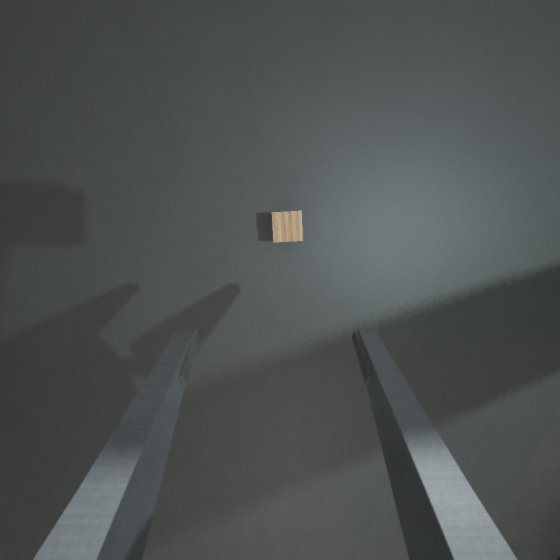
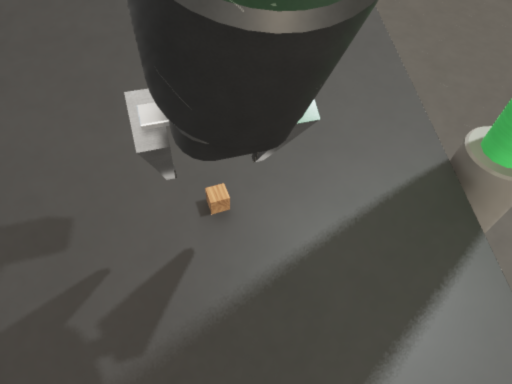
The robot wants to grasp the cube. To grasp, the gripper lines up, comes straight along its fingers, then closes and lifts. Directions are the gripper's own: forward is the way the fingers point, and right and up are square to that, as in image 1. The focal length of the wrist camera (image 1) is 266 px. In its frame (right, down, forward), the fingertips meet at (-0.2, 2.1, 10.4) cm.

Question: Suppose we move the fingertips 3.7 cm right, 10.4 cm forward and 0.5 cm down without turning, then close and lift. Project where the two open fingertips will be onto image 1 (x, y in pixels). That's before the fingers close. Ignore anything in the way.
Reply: (285, 228) and (369, 228)

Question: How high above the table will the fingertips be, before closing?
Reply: 0.9 cm

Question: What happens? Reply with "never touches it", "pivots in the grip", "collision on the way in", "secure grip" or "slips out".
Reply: collision on the way in
